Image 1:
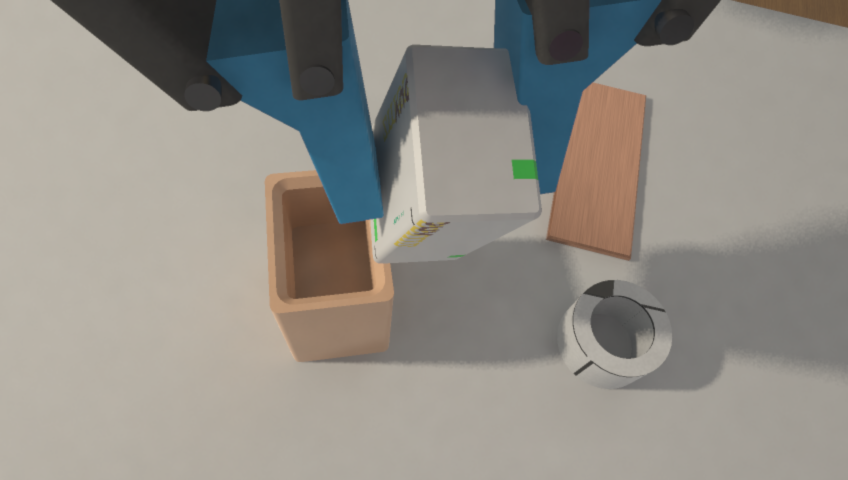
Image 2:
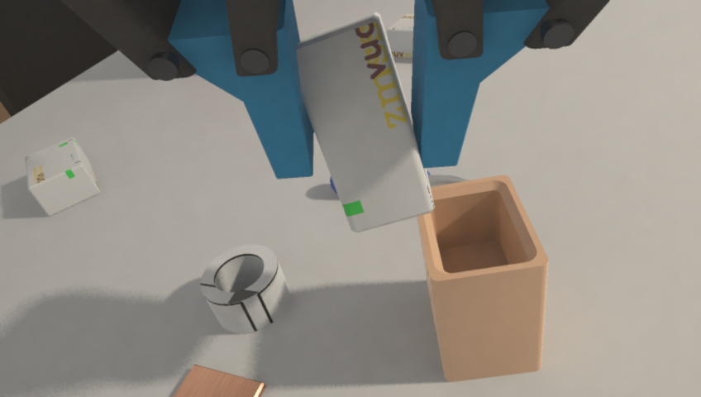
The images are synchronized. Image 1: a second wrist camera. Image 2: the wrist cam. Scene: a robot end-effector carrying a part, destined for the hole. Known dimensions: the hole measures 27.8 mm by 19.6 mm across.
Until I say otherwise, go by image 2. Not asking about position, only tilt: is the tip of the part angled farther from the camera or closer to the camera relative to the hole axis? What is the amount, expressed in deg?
closer, 15°

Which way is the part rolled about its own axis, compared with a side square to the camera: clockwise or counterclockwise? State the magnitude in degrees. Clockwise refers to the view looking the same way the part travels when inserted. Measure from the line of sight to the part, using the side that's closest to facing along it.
clockwise, 7°

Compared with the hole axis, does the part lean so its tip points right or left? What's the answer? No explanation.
right

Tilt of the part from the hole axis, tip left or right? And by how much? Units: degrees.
right, 9°

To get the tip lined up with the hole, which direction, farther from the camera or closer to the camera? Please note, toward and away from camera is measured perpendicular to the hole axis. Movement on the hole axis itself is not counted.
farther

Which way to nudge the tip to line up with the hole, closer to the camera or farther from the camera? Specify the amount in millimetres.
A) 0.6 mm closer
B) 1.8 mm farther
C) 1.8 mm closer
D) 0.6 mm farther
B

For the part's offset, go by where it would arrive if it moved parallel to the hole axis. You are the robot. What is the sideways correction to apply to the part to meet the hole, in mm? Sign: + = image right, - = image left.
+18.8 mm

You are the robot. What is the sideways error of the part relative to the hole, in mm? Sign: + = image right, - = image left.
-18.8 mm
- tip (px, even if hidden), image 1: [412, 199]
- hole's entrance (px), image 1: [327, 234]
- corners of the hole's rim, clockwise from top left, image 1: [280, 185], [363, 178], [376, 286], [286, 296]
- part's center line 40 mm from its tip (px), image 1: [472, 133]
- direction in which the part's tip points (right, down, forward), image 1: [-0.25, 0.18, 0.95]
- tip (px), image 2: [392, 200]
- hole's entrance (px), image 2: [473, 222]
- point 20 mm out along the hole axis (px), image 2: [469, 157]
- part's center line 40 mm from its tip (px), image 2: [337, 34]
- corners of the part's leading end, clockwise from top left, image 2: [361, 190], [423, 171], [432, 212], [355, 233]
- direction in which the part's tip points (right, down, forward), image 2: [0.32, 0.88, 0.35]
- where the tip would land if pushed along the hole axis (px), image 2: [399, 235]
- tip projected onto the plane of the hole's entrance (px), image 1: [408, 224]
